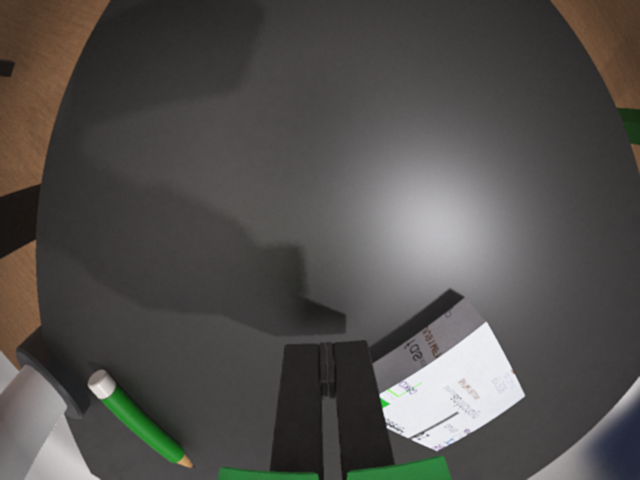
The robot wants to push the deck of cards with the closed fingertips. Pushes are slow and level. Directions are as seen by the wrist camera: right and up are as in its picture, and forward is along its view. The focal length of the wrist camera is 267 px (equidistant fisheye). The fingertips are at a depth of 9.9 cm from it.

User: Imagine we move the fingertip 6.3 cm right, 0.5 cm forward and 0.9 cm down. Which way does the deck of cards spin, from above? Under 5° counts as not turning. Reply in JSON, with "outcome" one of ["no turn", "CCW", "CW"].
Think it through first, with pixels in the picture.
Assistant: The push goes from (326, 351) to (460, 355).
In the picture, it goes mostly right.
The center of mass is at (451, 393).
The push's line passes above the center of mass.
Pushing right, above the center of mass, turns it clockwise.
Answer: {"outcome": "CW"}

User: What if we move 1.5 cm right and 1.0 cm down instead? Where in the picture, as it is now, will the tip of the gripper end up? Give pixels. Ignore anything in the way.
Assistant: (363, 372)
